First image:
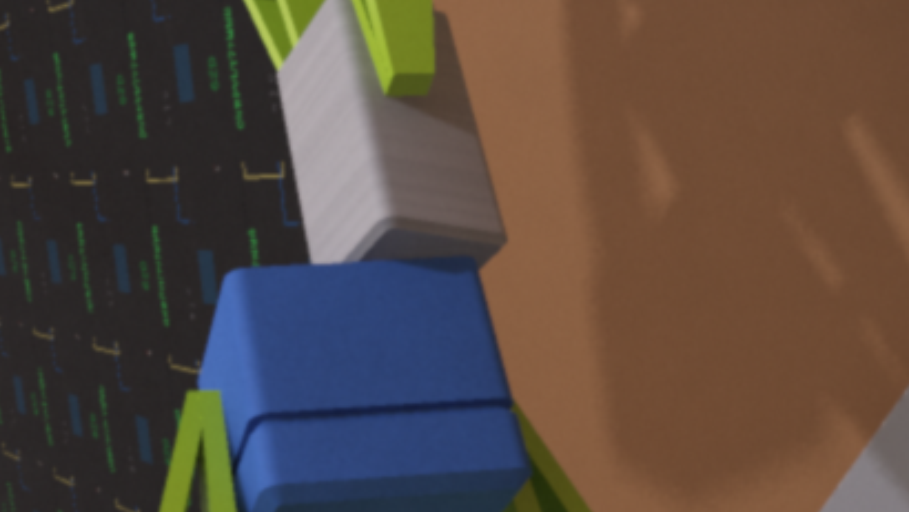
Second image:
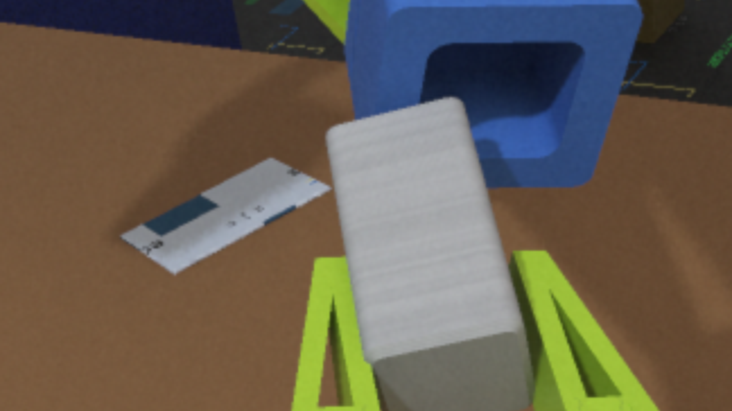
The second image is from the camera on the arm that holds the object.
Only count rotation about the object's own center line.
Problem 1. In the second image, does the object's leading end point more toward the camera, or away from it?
away
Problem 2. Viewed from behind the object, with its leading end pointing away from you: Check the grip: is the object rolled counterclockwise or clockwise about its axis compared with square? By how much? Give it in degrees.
counterclockwise, 17.0°
